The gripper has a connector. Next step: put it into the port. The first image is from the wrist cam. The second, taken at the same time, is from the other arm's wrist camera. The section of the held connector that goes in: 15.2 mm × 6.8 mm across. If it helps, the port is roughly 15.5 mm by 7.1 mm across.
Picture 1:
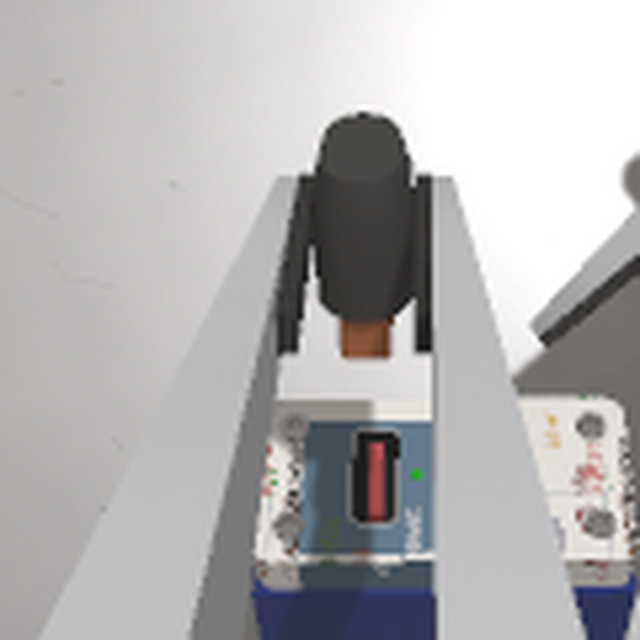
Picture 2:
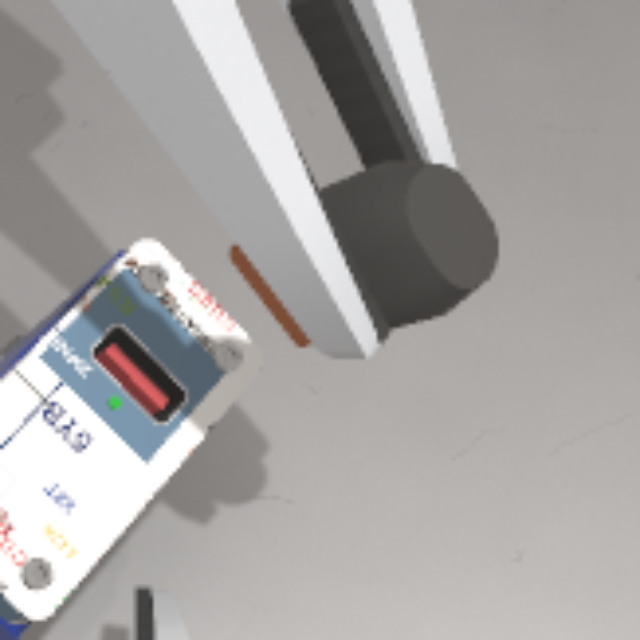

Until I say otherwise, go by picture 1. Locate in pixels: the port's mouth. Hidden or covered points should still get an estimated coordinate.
(375, 475)
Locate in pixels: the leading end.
(368, 318)
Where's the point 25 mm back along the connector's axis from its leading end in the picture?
(362, 173)
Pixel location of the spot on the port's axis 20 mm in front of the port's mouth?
(371, 405)
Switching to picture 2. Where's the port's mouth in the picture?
(139, 374)
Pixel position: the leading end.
(278, 285)
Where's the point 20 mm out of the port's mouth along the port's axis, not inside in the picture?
(199, 336)
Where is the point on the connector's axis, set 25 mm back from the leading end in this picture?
(423, 236)
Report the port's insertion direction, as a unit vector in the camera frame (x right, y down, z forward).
[-0.38, 0.15, 0.91]
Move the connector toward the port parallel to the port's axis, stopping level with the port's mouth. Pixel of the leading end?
(139, 375)
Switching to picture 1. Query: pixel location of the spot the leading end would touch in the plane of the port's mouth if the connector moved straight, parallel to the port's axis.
(376, 475)
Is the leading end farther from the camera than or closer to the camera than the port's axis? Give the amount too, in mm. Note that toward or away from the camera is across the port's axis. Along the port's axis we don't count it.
closer, 0.1 mm
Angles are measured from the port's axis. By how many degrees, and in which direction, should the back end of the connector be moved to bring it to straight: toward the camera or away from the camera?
9°, toward the camera
